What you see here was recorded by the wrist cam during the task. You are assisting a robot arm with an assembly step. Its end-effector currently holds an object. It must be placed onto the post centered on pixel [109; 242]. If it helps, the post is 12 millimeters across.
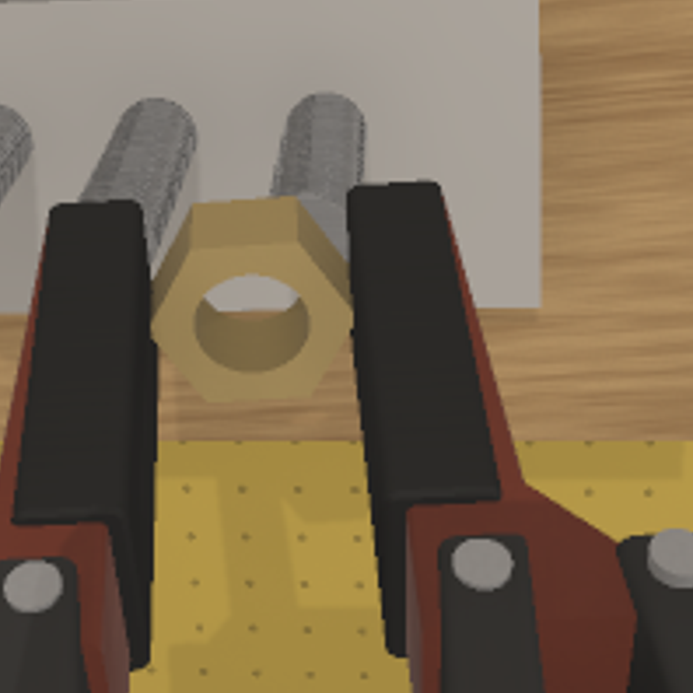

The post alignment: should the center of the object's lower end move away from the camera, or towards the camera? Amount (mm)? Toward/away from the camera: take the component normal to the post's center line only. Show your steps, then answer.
Leading end at [251, 274], post at [109, 242]
Gap along the axis ≈ 18.5 mm
Pushed straight on, it lands at [266, 207]
Its miss has a component of 83.9 px towards the camera
Scale that way ≈ 7.35 px/mm
Offset = 83.9 / 7.35 = 11.4 mm
Answer: Away, 11.4 mm
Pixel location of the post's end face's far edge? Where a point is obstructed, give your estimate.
[97, 281]
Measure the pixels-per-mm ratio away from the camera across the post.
7.2
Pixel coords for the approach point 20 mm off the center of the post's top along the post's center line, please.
[76, 316]
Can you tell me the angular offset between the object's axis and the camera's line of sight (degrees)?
31 degrees
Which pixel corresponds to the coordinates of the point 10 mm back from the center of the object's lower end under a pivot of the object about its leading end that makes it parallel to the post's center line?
[241, 315]
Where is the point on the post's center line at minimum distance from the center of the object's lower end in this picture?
[79, 310]
